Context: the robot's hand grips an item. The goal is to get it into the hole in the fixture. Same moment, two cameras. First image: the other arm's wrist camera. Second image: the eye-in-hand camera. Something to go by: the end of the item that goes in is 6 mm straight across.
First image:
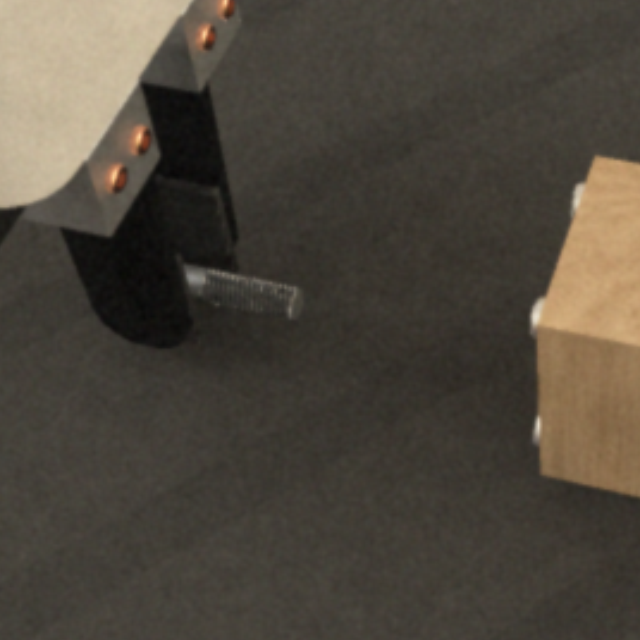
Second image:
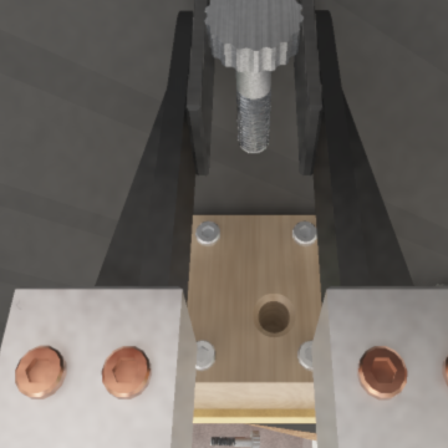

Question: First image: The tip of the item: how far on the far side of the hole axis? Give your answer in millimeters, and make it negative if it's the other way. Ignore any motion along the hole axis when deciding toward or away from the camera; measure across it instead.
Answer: +10.6
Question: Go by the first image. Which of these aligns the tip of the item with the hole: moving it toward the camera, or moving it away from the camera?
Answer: Toward
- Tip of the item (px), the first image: (297, 304)
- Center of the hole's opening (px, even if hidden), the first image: (574, 276)
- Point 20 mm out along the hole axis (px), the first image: (456, 253)
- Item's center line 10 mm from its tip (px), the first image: (244, 293)
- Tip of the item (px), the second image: (253, 140)
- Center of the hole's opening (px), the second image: (274, 315)
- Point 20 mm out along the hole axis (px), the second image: (276, 284)
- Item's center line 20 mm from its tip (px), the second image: (253, 73)
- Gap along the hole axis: 48.6 mm
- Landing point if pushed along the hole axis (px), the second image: (253, 246)
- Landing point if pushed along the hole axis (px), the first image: (566, 362)
